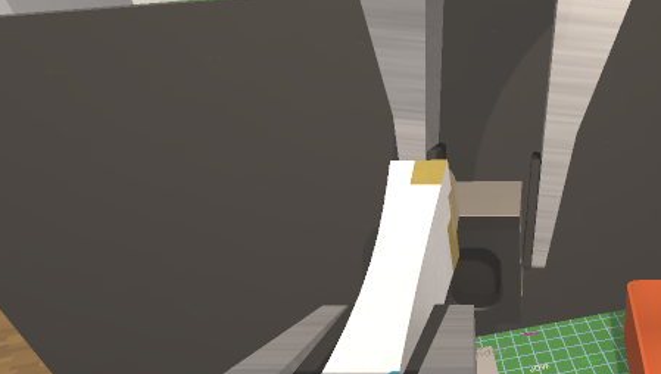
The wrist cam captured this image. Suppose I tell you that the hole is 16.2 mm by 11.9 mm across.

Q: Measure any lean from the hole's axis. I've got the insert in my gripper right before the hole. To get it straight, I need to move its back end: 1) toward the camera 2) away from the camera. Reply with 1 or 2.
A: 1
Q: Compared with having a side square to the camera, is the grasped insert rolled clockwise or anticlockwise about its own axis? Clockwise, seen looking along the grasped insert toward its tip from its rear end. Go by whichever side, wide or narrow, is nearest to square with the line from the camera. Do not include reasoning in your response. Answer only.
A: Anticlockwise
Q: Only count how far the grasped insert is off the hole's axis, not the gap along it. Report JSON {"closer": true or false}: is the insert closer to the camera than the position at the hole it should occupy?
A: {"closer": true}
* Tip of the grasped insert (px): (431, 195)
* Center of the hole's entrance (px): (474, 279)
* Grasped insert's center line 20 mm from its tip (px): (416, 255)
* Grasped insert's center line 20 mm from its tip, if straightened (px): (411, 240)
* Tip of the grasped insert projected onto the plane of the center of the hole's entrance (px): (433, 189)
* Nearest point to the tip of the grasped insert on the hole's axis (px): (473, 286)
